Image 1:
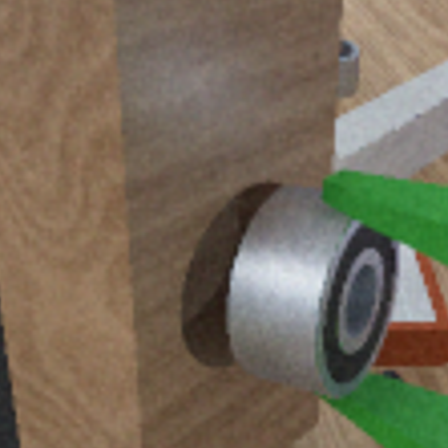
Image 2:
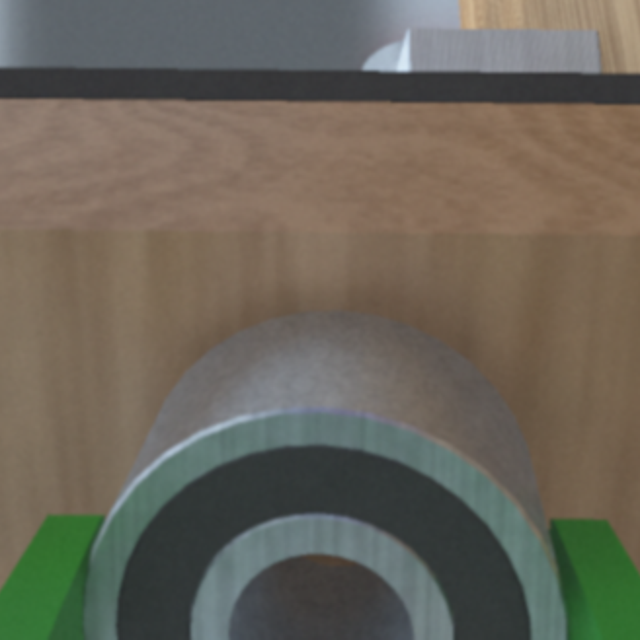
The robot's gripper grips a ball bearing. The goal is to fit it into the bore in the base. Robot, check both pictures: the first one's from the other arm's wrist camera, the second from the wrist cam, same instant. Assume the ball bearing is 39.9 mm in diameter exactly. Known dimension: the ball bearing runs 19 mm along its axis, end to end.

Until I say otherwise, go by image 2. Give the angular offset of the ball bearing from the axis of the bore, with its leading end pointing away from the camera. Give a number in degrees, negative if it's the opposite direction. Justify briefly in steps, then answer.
If it were straight, the ball bearing would be seen about 42° from end-on
It's seen about 33° from end-on
Its back end leans 42 - 33 = 9° closer to the camera, so its leading end points farther from the camera
Answer: 9
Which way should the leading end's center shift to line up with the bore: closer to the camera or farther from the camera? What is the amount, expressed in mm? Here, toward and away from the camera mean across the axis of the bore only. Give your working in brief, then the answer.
Image 2: leading end at (336, 498), bore at (334, 481)
Image 1: leading end at (278, 281), bore at (246, 277)
Let g be the gap along the axis, d the offset away from image 2's camera, and s the offset to the right in image 2
s ≈ 0.2 mm
In image 2 it looks 1.5 mm out along the axis: 0.66 g + 0.75 d = 1.5
In image 1 it looks 6.3 mm out along the axis: 0.84 g - 0.43 d + 0.33 s = 6.3
Solving: g = 5.8 mm, d = -3.1 mm
Answer: 3.1 mm farther
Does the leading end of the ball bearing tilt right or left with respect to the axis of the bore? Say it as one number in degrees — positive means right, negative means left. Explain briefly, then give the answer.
Leading end at (336, 498)
10 mm back along its center line: (329, 564)
If it were straight, that would be at (336, 579)
The difference has a component of 7.5 px left
At about 11.05 px/mm, that's 7.5 / 11.05 = 0.7 mm
Its back end leans asin(0.7 / 10) = 4° that way, so its leading end points right
Answer: 4
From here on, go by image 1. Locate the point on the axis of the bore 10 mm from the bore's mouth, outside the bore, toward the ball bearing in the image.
(285, 293)
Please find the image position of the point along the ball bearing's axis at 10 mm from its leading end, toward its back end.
(321, 291)
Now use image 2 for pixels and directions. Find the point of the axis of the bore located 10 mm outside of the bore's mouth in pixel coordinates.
(334, 555)
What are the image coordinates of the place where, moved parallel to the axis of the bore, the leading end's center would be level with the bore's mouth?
(336, 457)
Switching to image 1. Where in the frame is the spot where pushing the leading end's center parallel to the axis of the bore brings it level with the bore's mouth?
(256, 271)
